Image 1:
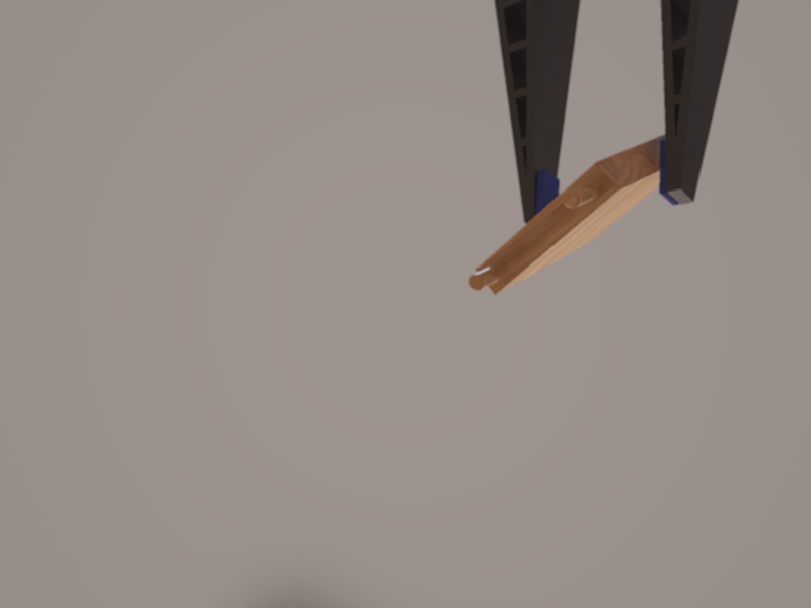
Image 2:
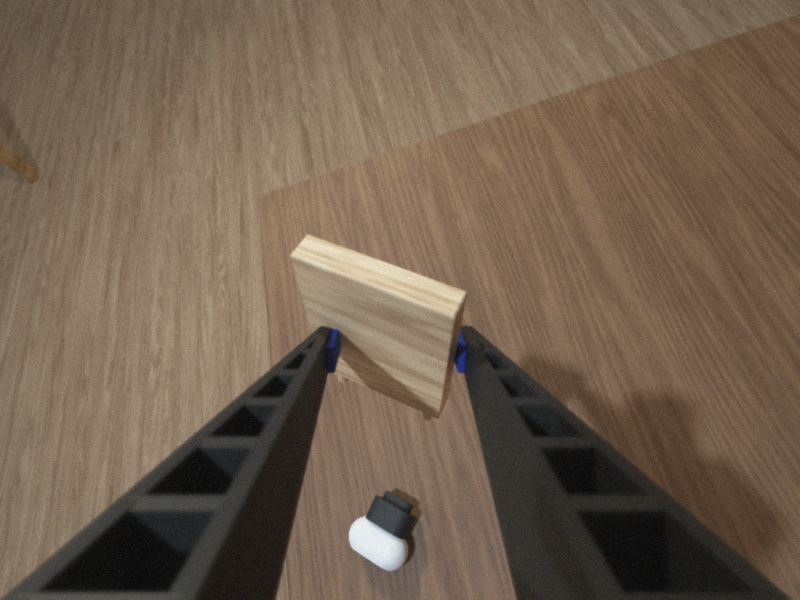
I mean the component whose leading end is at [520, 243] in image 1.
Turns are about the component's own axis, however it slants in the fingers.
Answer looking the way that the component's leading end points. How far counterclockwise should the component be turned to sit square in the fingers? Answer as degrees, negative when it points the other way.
26

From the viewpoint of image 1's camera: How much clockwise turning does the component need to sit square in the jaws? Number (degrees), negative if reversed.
26

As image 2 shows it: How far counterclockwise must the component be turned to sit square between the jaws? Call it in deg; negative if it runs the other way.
26

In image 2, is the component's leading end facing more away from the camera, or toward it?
away
